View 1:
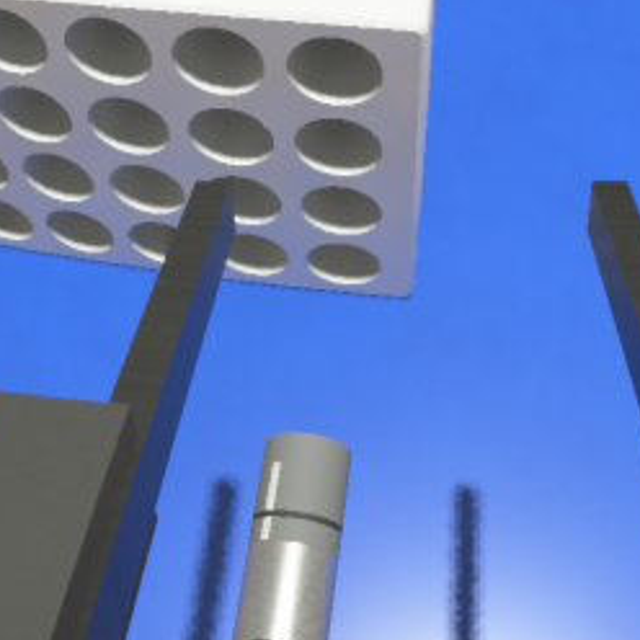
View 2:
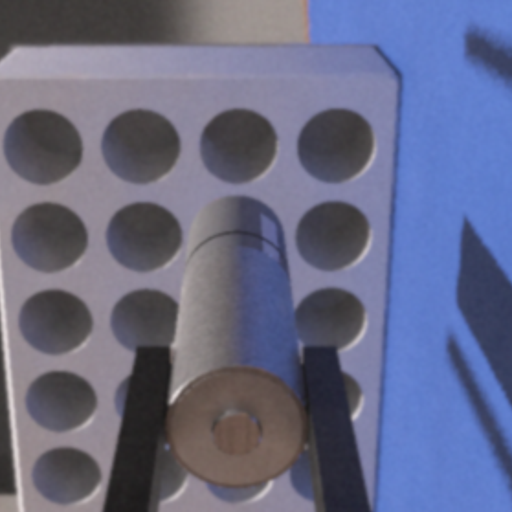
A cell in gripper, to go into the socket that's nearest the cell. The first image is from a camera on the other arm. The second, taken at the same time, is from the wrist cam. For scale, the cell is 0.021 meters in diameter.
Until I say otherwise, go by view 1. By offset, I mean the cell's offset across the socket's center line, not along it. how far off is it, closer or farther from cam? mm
closer, 1.9 mm
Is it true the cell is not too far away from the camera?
Yes
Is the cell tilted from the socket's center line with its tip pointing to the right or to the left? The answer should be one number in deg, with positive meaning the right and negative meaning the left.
0
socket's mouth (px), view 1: (340, 211)
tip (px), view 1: (309, 447)
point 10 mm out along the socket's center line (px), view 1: (336, 239)
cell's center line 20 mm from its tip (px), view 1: (297, 523)
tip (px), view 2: (236, 239)
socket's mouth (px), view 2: (239, 146)
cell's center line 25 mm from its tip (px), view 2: (236, 290)
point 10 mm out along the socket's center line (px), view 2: (239, 157)
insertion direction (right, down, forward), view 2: [-0.01, -0.32, 0.95]
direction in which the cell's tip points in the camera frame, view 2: [0.00, -0.32, 0.95]
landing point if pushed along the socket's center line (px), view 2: (233, 142)
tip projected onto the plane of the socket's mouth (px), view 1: (345, 208)
